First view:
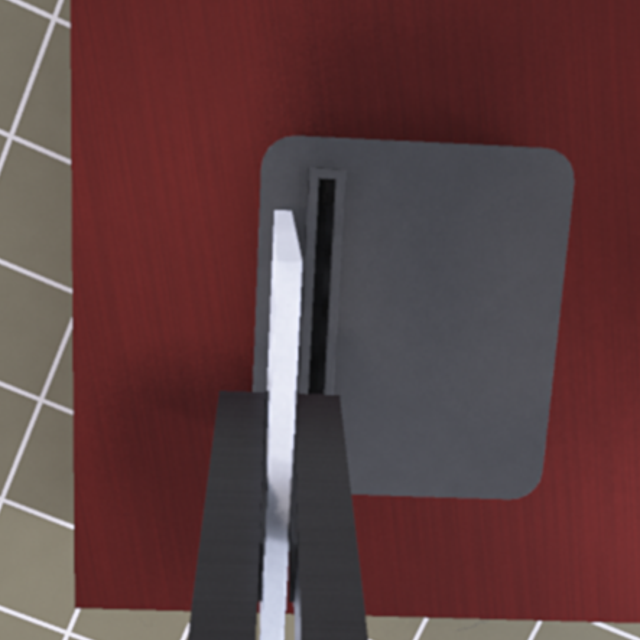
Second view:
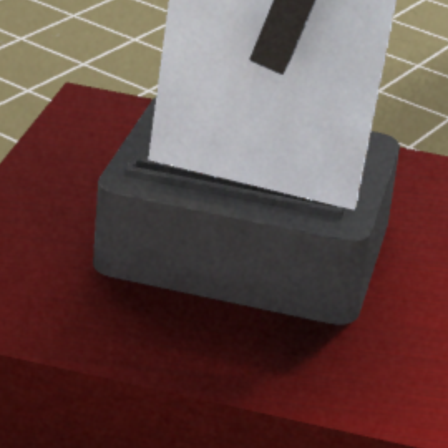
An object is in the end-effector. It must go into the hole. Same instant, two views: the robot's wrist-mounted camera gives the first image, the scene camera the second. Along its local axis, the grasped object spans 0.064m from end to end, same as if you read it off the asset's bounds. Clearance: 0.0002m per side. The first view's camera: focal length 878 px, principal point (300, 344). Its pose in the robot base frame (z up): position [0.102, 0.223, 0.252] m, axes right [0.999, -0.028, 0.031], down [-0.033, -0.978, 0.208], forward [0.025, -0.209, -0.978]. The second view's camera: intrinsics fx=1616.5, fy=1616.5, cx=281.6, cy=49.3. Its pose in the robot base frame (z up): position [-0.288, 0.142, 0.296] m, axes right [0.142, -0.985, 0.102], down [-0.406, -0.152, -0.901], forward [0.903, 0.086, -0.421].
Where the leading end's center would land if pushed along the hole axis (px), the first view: (276, 345)
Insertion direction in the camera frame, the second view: [-0.10, 0.90, 0.42]
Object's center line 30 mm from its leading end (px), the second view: (267, 87)
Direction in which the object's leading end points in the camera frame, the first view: [-0.03, -0.25, 0.97]
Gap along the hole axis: 6.6 mm
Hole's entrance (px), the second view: (235, 183)

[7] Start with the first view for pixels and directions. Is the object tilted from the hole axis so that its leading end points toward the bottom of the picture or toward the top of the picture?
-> Up

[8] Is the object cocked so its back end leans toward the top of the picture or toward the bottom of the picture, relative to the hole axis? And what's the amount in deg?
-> Down, 3°
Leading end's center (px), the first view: (276, 352)
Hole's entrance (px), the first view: (320, 318)
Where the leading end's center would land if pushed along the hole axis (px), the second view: (249, 202)
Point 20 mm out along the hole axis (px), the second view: (241, 121)

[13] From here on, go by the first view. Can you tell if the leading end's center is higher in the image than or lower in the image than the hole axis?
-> Lower

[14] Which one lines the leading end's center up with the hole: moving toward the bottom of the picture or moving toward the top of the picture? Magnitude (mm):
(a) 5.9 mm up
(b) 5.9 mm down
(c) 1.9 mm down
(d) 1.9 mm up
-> a
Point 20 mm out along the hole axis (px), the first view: (325, 337)
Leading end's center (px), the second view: (251, 182)
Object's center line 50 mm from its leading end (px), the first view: (278, 436)
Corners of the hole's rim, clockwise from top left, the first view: (318, 178), (336, 179), (321, 450), (305, 449)

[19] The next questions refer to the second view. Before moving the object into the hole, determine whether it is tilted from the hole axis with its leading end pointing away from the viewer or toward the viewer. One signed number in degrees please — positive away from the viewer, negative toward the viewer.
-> 0

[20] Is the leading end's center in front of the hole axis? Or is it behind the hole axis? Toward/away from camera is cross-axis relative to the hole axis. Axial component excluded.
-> In front
